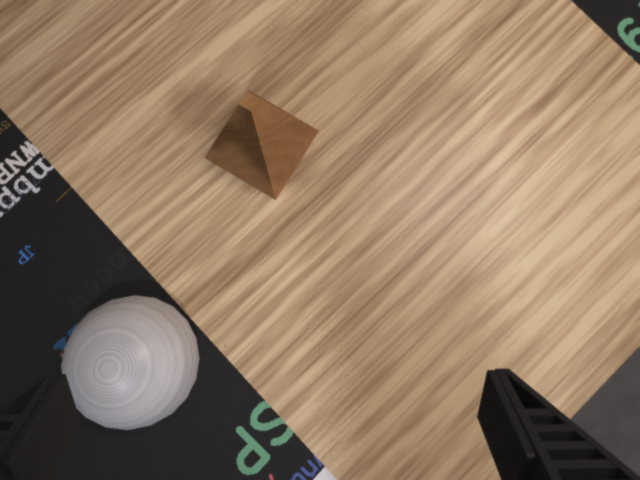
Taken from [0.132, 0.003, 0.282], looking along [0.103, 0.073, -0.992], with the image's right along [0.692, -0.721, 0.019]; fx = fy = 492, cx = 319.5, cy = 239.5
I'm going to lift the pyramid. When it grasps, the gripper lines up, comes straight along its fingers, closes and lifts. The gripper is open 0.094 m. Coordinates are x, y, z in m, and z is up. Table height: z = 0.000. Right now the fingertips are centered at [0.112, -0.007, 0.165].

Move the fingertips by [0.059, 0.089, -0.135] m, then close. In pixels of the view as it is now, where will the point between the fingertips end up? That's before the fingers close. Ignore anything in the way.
[252, 145]

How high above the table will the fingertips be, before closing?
0.030 m

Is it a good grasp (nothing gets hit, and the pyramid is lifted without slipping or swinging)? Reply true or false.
false

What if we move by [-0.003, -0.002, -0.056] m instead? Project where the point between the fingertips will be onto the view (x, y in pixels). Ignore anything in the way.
[287, 373]

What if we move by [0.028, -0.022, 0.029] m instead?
[468, 397]
